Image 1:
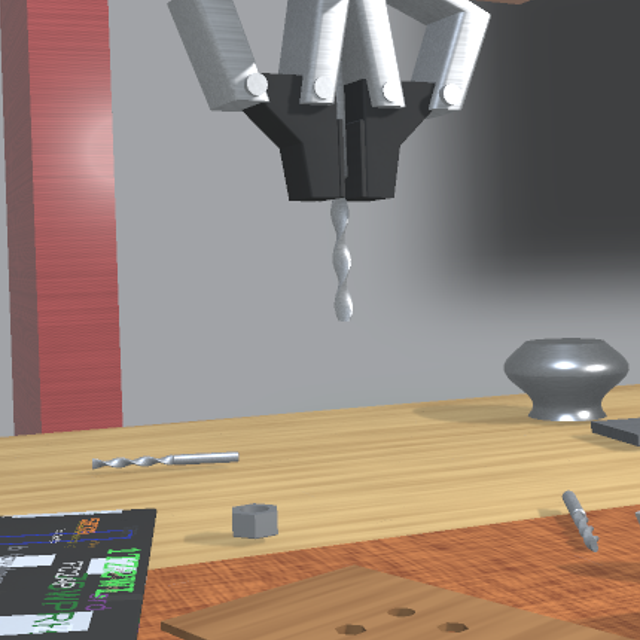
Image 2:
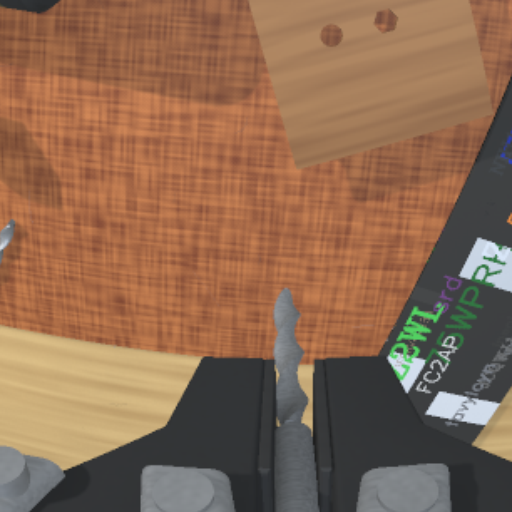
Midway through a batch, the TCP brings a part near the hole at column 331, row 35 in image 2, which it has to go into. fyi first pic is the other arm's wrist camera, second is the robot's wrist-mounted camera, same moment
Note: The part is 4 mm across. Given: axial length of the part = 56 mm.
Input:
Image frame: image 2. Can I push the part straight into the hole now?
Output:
Not yet. Shift the part 10.5 mm right and 36.8 mm up in the image. Then slide it straight in.
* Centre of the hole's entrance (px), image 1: (401, 612)
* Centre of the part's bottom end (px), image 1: (344, 320)
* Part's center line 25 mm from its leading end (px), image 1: (339, 204)
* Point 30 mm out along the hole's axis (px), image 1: (395, 446)
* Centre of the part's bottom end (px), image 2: (286, 299)
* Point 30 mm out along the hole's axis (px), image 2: (346, 45)
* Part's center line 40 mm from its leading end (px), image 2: (296, 496)
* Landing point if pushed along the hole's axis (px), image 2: (285, 192)
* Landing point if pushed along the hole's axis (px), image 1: (352, 556)
